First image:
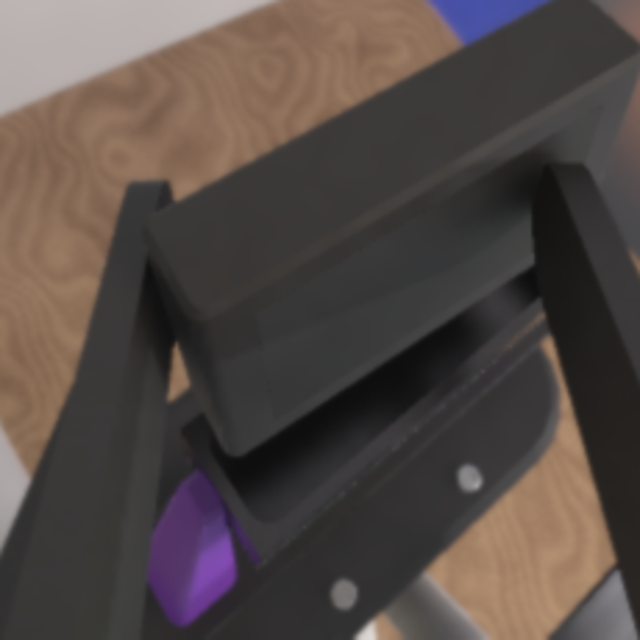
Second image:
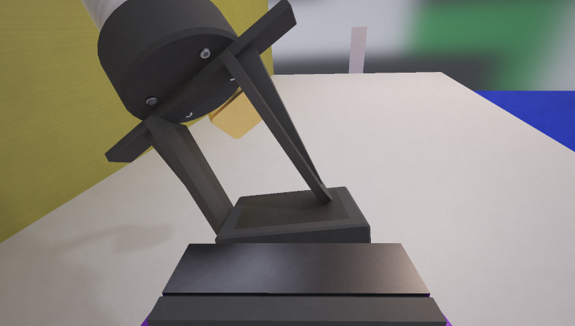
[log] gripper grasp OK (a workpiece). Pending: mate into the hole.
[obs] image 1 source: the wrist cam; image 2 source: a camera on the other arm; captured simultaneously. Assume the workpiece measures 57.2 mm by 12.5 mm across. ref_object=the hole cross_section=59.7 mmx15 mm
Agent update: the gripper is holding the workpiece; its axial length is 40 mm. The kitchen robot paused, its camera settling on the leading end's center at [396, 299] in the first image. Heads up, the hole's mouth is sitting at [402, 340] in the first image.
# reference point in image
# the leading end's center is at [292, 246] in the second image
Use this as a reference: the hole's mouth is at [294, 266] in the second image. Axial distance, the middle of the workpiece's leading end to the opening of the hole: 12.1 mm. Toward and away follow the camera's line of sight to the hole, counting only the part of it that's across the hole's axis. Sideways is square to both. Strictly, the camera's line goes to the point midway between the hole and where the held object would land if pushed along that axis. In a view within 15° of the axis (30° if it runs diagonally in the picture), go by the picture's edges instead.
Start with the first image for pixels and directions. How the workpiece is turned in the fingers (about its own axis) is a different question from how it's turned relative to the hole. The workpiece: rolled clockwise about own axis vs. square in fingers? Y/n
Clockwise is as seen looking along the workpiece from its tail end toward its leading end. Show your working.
Across its leading end, its midline runs from [213, 415] to [555, 198]
Square in the fingers, that would run from [188, 307] to [604, 290]
So it's rolled about 30° counterclockwise
=> No
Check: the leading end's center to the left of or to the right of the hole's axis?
Left
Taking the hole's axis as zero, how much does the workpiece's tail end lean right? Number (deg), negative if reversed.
-8
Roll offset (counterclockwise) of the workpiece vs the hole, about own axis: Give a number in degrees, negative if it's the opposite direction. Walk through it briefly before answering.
Across its leading end, its midline runs from [213, 415] to [555, 198]
Matched to the hole, that would run from [225, 435] to [541, 184]
So it's rolled about 6° clockwise
=> -6
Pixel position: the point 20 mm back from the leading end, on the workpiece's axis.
[402, 225]
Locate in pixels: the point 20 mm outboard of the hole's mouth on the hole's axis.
[424, 298]
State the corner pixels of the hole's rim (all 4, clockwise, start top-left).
[197, 432], [513, 184], [583, 260], [263, 534]
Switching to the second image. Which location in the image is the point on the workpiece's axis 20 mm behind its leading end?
[292, 220]
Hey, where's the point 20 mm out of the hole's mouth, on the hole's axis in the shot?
[293, 225]
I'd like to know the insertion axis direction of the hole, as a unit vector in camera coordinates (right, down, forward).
[-0.02, 0.40, -0.92]
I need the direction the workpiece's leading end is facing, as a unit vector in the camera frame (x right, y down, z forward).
[-0.03, 0.24, -0.97]
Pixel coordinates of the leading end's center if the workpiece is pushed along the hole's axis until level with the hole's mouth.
[292, 273]
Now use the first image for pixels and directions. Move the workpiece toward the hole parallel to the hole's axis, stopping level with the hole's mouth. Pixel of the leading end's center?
[384, 324]
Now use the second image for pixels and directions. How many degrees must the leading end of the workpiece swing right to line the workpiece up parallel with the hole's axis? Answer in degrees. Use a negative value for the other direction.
1
